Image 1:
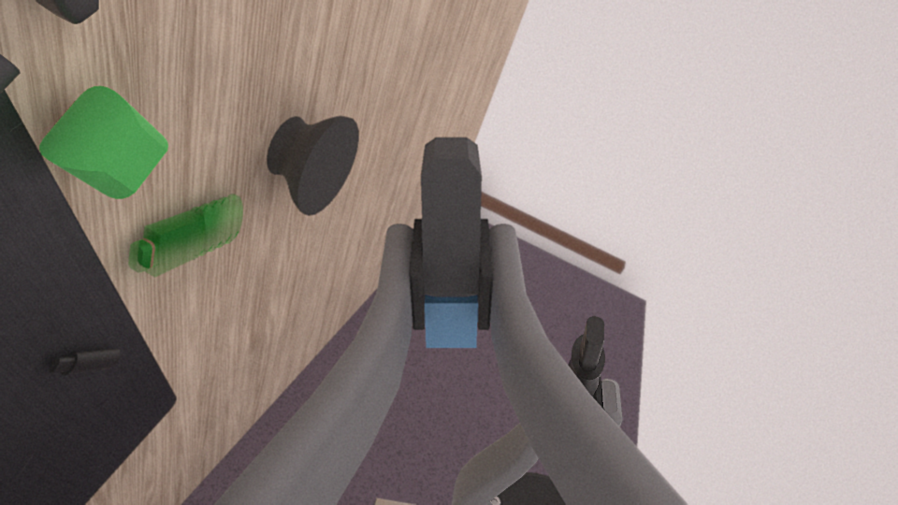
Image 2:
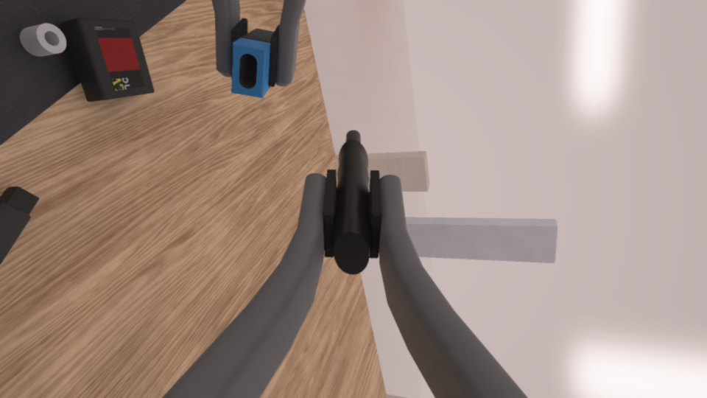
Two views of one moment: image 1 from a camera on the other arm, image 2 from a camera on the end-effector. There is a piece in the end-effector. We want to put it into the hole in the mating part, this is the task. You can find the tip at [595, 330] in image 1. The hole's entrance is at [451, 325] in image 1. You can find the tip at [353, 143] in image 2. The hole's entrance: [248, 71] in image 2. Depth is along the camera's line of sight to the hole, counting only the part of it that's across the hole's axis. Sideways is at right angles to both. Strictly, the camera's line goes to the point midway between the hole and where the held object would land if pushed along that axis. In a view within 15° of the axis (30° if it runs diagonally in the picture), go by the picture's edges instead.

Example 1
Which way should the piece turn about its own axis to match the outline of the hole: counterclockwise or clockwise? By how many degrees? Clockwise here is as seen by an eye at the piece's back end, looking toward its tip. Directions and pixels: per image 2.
Clockwise, 13.7°
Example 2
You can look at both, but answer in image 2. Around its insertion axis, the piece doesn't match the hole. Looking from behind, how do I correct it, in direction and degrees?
Clockwise by 13.7°
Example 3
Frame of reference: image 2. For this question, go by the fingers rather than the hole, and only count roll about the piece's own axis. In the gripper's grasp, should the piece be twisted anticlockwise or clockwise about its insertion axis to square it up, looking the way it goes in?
Clockwise
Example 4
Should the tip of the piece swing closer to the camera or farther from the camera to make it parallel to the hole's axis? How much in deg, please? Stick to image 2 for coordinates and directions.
Farther, 10.4°
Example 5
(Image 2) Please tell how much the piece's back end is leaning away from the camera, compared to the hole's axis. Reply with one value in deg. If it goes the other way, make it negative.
10.4
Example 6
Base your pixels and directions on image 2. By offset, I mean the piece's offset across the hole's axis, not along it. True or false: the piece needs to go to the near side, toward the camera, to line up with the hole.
True
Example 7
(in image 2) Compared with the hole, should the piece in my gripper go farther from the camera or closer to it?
It should go closer to the camera.
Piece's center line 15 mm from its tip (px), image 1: [584, 370]
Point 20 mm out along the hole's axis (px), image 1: [451, 398]
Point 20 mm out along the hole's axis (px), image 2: [230, 89]
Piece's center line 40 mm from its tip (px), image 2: [351, 248]
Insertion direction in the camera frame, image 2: [-0.02, -0.49, 0.87]
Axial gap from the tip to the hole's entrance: 11.0 mm
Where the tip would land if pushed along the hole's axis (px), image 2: [353, 129]
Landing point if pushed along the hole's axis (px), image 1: [603, 289]
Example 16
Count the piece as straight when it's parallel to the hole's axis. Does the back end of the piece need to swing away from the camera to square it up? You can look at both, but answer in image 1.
No
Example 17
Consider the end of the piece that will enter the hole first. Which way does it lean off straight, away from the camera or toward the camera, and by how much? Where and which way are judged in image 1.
Toward the camera, 10.4°
